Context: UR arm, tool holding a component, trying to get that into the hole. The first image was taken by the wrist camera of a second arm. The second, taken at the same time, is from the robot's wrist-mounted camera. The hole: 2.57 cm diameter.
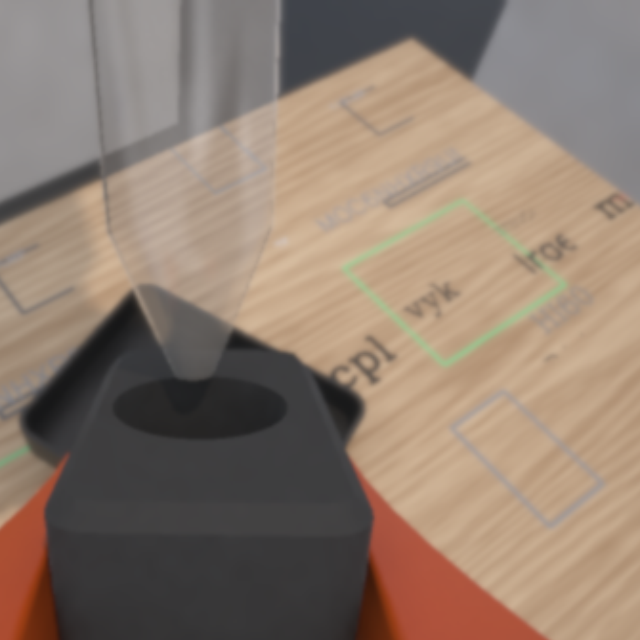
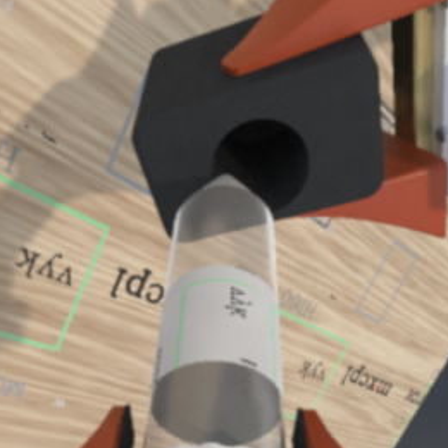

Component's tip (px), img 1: (194, 374)
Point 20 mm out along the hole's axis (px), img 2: (263, 209)
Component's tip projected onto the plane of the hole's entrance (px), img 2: (225, 183)
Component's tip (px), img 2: (225, 185)

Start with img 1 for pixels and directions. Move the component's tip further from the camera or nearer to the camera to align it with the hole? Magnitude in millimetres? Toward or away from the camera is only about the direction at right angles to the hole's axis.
Nearer, 9.6 mm

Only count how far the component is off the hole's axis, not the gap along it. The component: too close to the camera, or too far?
Too far
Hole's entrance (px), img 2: (260, 169)
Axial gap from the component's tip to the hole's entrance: 1.3 mm
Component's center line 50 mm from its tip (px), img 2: (220, 309)
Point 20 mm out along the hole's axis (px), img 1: (200, 261)
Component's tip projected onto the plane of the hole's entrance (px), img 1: (194, 382)
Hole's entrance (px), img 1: (199, 404)
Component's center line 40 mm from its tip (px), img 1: (185, 79)

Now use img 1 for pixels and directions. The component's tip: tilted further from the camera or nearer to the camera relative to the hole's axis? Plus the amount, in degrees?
Nearer, 1.8°

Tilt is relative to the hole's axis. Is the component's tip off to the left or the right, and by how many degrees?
The right, 1.6°

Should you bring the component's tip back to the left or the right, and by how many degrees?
The left, 1.6°

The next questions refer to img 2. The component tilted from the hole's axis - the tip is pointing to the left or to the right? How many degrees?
Right, 1.4°
